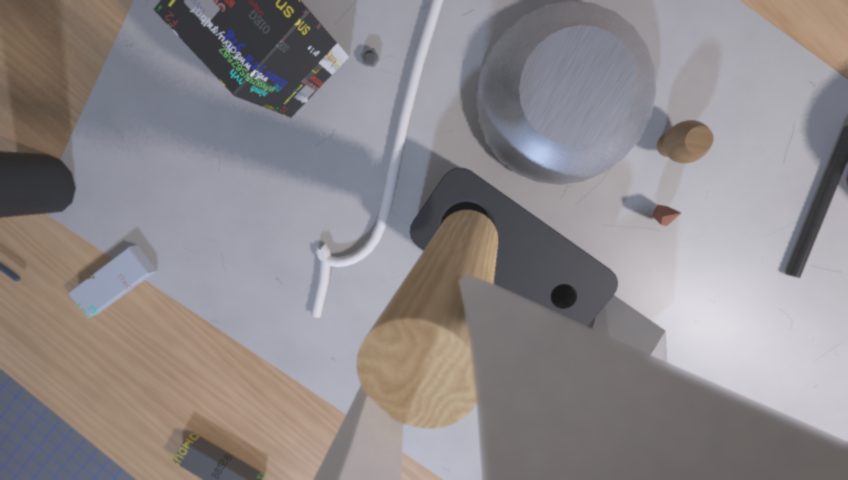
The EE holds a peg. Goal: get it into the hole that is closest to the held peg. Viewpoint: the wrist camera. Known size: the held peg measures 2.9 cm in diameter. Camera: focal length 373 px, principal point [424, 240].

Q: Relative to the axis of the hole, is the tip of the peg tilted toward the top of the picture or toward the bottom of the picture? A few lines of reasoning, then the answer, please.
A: Tip at [467, 239]
50 mm back along its center line: [452, 280]
If it were straight, that would be at [473, 261]
The difference has a component of 20.0 px toward the bottom of the picture
At about 2.74 px/mm, that's 20.0 / 2.74 = 7.3 mm
Its back end leans asin(7.3 / 50) = 8° that way, so its tip points toward the top of the picture
Final answer: up
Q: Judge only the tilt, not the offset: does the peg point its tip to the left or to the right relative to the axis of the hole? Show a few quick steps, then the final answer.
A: Tip at [467, 239]
50 mm back along its center line: [452, 280]
If it were straight, that would be at [473, 261]
The difference has a component of 20.5 px to the left
At about 2.83 px/mm, that's 20.5 / 2.83 = 7.2 mm
Its back end leans asin(7.2 / 50) = 8° that way, so its tip points to the right
Final answer: right
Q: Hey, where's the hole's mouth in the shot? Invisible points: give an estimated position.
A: [466, 228]
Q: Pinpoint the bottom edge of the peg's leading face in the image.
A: [467, 267]
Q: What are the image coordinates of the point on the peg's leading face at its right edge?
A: [498, 241]
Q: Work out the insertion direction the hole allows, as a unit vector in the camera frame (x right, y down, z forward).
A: [0.08, -0.16, 0.98]
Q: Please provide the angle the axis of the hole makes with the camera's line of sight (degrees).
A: 8°
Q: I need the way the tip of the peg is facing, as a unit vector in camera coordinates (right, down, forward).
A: [0.22, -0.30, 0.93]
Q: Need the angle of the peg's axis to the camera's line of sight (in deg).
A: 18°
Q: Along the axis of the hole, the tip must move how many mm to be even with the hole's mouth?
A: Unclear when looking along the axis: about 12 to 34 mm. A side view would settle it.
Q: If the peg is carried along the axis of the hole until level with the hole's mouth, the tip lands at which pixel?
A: [465, 231]
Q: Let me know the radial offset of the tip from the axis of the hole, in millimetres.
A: 1.7 mm
